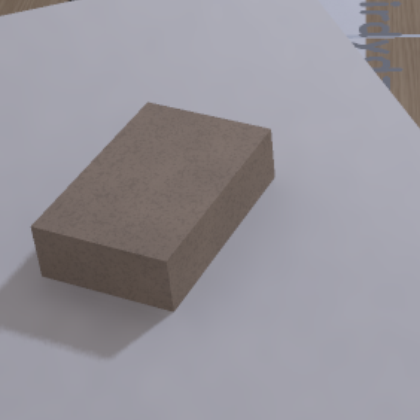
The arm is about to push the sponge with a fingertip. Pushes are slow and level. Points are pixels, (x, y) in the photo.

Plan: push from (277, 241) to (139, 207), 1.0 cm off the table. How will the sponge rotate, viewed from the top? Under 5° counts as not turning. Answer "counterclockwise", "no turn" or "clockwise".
clockwise
